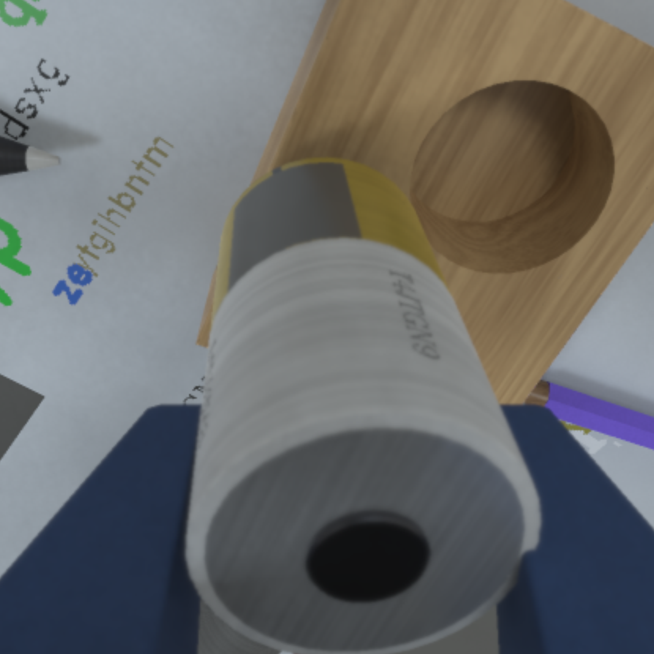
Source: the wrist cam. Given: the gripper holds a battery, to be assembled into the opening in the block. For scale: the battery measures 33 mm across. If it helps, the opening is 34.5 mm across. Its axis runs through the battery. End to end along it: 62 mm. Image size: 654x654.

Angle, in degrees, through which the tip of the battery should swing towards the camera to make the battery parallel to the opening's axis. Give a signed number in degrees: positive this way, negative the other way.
-1
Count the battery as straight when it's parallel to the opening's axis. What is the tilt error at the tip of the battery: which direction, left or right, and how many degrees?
Left, 3°
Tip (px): (322, 253)
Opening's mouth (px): (511, 183)
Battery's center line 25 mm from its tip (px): (335, 338)
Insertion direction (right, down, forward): [-0.04, -0.52, 0.86]
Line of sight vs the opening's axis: 26 deg
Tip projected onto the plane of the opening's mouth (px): (322, 231)
